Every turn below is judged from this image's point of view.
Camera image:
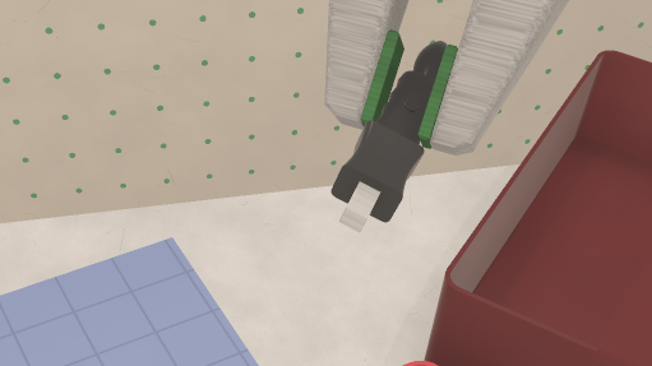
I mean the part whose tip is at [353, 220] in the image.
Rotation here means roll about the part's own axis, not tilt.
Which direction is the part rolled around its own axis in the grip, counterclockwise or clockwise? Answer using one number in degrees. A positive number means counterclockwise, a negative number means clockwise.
-15.5
